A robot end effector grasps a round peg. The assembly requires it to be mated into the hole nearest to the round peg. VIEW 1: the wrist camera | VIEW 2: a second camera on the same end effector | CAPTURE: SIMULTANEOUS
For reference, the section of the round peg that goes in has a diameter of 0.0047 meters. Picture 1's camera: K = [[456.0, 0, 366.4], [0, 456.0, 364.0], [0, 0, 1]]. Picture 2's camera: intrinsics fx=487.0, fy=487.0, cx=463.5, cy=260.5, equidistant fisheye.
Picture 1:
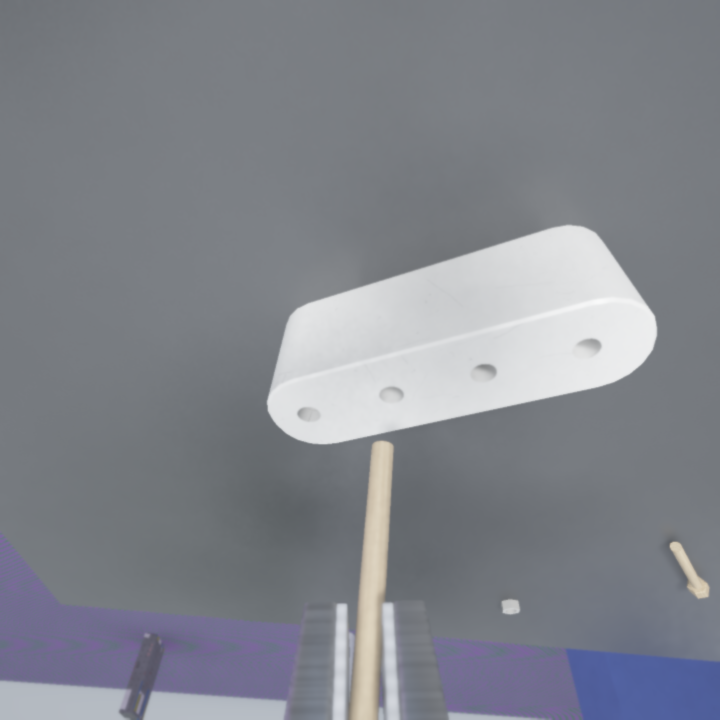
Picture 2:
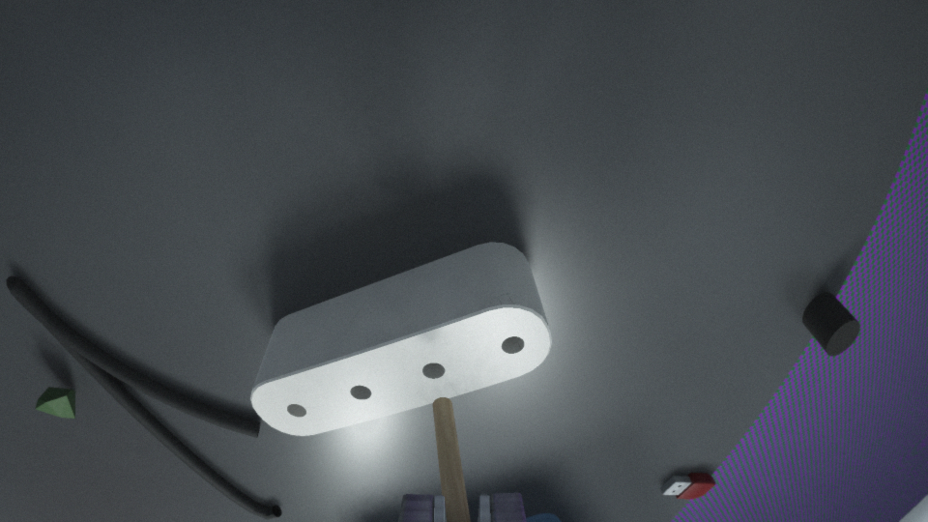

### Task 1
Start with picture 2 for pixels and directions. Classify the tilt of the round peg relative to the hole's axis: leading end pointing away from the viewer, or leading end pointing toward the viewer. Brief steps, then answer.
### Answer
Leading end at (442, 404)
30 mm back along its center line: (455, 504)
If it were straight, that would be at (447, 515)
The difference has a component of 9.4 px toward the viewer
At about 2.36 px/mm, that's 9.4 / 2.36 = 4.0 mm
Its rear end leans asin(4.0 / 30) = 8° that way, so its leading end points away from the viewer
So: Away

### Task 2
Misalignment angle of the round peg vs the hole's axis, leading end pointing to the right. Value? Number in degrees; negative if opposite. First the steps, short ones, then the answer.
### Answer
Leading end at (442, 404)
30 mm back along its center line: (455, 504)
If it were straight, that would be at (447, 515)
The difference has a component of 8.5 px to the right
At about 5.16 px/mm, that's 8.5 / 5.16 = 1.6 mm
Its rear end leans asin(1.6 / 30) = 3° that way, so its leading end points to the left
So: -3

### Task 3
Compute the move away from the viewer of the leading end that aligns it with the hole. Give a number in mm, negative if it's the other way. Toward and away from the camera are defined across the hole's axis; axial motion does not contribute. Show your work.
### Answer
Picture 2: leading end at (442, 404), hole at (433, 370)
Picture 1: leading end at (382, 446), hole at (391, 395)
Let g be the gap along the axis, d the offset away from picture 2's camera, and s the offset to the right in picture 2
s ≈ 2.0 mm
In picture 2 it looks 8.1 mm out along the axis: 0.71 g + 0.71 d - 0.01 s = 8.1
In picture 1 it looks 11.2 mm out along the axis: 0.74 g - 0.67 d - 0.05 s = 11.2
Solving: g = 13.4 mm, d = -2.0 mm
So: 2.0
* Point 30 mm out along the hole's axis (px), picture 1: (393, 512)
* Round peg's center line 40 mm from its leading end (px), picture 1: (367, 663)
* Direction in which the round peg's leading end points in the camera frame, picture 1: [0.09, -0.78, 0.62]
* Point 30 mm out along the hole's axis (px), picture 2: (435, 466)
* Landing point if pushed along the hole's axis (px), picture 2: (441, 365)
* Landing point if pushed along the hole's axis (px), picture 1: (382, 400)

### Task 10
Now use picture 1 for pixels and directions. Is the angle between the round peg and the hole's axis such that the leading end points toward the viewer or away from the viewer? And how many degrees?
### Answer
Toward, 7°

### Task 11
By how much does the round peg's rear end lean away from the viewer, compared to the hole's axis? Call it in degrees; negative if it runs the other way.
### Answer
7
